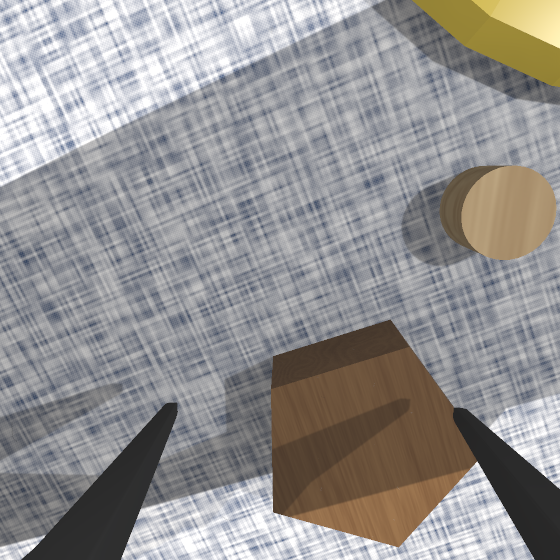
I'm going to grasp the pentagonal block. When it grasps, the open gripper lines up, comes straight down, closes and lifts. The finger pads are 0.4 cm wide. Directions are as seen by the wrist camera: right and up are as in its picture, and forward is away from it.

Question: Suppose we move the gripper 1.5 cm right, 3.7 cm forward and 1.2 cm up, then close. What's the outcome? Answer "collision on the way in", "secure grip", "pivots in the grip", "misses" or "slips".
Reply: slips
